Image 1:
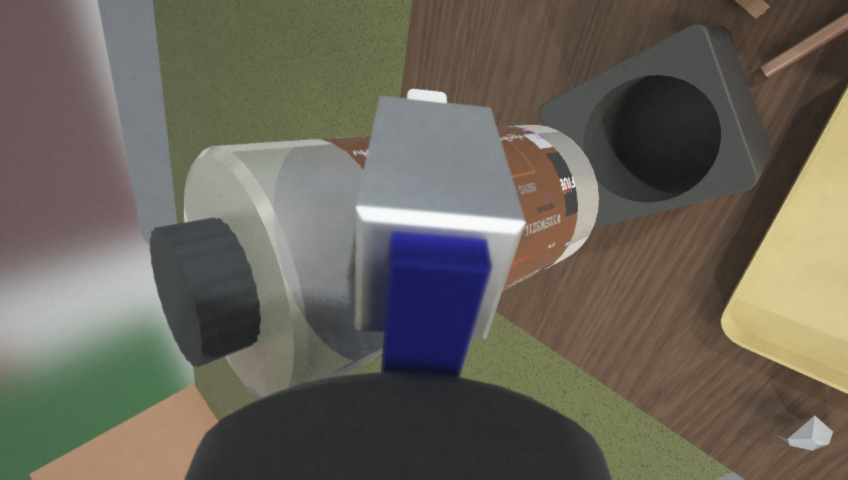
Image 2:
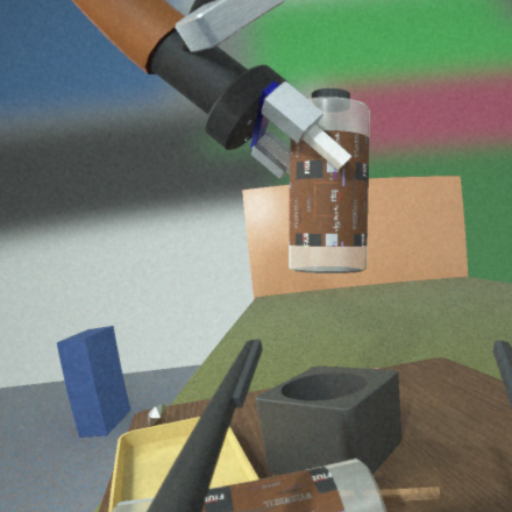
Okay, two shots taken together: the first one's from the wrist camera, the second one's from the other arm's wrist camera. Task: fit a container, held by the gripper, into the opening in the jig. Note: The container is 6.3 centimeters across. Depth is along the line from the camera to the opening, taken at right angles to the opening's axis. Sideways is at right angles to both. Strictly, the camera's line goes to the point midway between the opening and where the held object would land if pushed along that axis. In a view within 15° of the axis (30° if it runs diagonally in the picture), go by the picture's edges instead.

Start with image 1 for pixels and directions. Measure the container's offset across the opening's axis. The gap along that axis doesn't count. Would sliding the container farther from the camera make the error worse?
Yes
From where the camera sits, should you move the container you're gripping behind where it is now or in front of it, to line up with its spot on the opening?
In front
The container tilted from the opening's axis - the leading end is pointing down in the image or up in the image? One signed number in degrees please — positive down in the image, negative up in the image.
7
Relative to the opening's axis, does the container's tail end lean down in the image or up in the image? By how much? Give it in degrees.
7° up
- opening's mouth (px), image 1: (645, 142)
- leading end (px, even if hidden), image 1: (531, 196)
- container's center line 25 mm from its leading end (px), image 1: (499, 205)
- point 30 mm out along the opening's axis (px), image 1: (627, 152)
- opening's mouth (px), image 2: (323, 385)
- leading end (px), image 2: (327, 269)
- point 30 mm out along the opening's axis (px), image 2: (319, 349)
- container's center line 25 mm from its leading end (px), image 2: (328, 239)
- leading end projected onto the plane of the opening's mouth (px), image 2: (338, 377)
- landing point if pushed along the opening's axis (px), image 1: (605, 155)
